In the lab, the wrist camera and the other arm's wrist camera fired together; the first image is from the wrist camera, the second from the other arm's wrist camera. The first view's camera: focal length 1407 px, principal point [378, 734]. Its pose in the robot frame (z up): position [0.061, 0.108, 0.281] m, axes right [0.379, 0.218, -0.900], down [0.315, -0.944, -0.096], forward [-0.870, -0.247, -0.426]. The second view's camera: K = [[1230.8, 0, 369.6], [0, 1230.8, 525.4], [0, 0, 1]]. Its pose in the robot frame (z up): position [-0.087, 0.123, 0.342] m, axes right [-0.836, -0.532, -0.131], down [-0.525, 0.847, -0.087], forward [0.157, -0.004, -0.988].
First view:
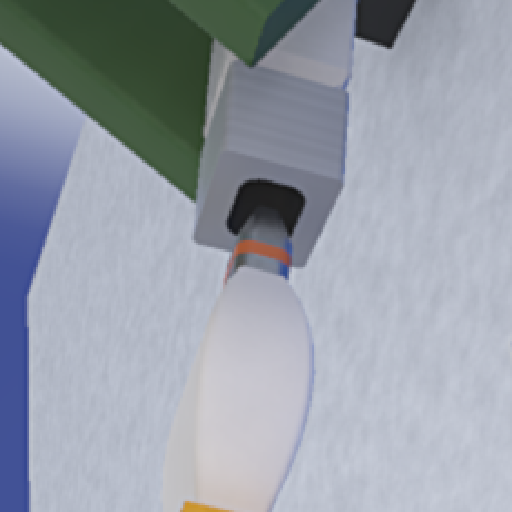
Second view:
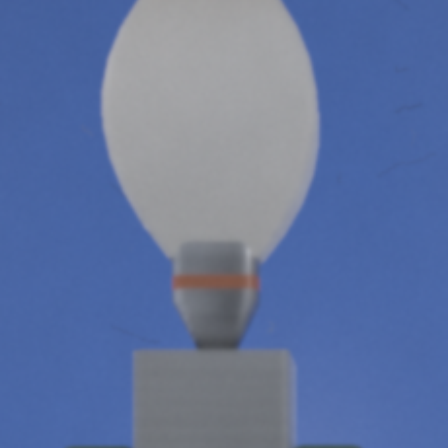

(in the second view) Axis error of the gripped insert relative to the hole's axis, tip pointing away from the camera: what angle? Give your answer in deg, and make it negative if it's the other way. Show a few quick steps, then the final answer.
Tip at [217, 350]
20 mm back along its center line: [213, 103]
If it were straight, that would be at [216, 107]
The difference has a component of 4.1 px nearer to the camera
At about 4.28 px/mm, that's 4.1 / 4.28 = 1.0 mm
Its back end leans asin(1.0 / 20) = 3° that way, so its tip points further from the camera
Answer: 3
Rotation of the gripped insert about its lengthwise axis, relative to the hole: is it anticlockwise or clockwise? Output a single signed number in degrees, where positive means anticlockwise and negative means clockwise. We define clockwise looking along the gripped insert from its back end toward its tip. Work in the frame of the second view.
1
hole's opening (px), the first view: [265, 213]
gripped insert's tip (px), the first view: [264, 219]
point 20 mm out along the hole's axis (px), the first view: [245, 437]
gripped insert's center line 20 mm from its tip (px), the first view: [232, 441]
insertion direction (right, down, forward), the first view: [0.05, -0.96, 0.29]
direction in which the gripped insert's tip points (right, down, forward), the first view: [0.10, -0.95, 0.31]
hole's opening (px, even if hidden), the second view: [218, 358]
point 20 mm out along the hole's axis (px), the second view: [217, 115]
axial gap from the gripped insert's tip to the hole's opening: 0.7 mm
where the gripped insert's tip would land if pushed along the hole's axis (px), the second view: [217, 358]
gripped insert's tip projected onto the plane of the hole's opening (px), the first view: [265, 212]
